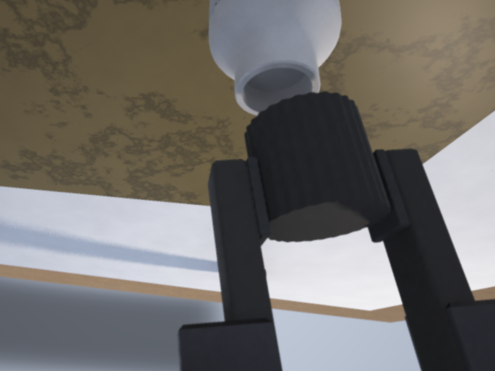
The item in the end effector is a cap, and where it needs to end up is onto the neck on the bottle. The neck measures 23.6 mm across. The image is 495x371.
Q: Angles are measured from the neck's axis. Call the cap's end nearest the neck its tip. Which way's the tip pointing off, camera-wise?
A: Toward the camera.
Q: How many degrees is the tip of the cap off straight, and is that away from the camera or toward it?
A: 4°, toward the camera
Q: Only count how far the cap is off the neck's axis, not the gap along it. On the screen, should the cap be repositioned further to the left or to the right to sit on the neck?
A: It should be repositioned further to the left.
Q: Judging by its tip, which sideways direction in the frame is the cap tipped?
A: Left
